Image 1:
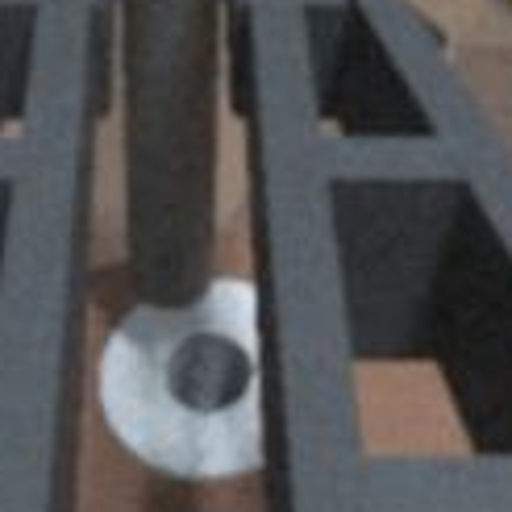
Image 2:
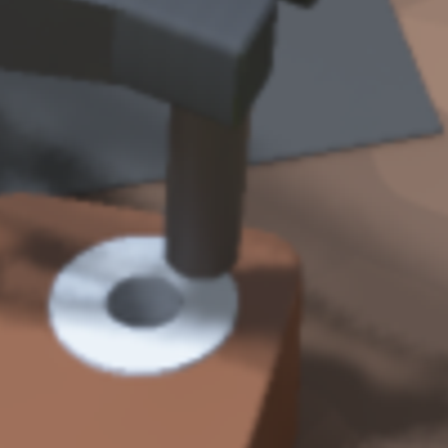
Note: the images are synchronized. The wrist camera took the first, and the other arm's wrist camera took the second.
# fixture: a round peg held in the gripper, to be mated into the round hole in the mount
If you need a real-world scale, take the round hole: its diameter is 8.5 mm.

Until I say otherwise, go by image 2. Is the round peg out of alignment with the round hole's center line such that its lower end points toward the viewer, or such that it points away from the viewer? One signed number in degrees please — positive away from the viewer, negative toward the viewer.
8

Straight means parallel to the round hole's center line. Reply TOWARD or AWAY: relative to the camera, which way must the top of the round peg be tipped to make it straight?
AWAY

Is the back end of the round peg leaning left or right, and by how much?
Right, 2°

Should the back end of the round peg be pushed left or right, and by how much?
Left, 2°
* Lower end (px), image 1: (170, 275)
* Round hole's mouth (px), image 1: (208, 371)
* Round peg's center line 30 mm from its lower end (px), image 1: (170, 26)
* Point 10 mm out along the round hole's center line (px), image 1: (198, 309)
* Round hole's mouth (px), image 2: (143, 302)
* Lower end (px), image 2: (201, 250)
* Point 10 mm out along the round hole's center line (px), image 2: (142, 233)
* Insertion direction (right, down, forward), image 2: [0.04, 0.59, 0.80]
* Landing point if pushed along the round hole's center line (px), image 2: (201, 301)
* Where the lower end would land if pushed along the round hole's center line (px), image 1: (178, 322)

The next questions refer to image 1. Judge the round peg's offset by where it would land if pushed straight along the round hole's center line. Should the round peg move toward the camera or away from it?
toward

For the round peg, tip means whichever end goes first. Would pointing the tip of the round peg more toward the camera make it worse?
Yes
